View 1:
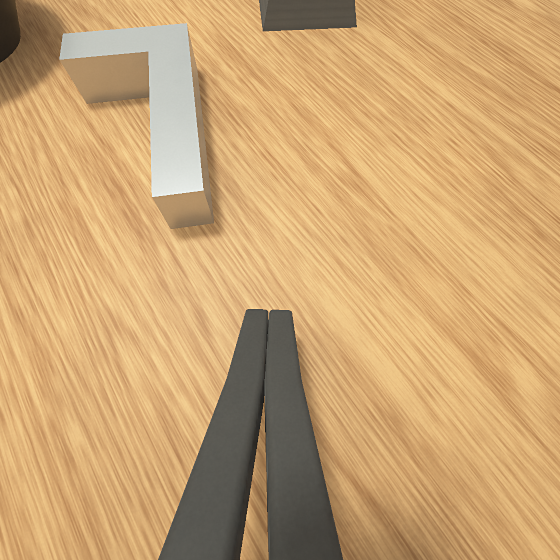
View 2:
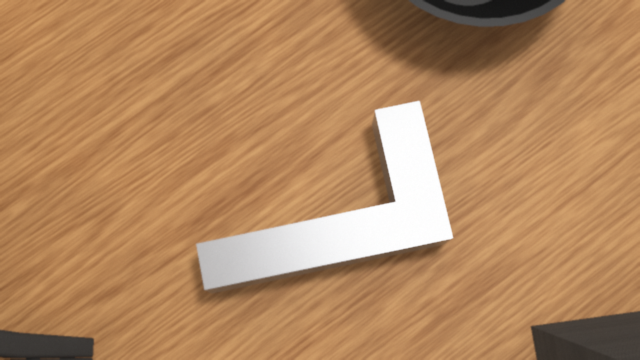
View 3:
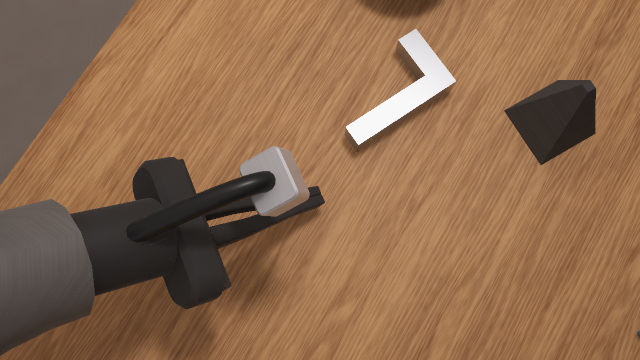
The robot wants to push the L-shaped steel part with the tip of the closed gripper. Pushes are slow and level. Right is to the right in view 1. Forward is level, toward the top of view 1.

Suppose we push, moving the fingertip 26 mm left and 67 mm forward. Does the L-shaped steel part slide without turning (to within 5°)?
Yes

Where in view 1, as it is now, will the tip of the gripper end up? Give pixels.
[208, 169]
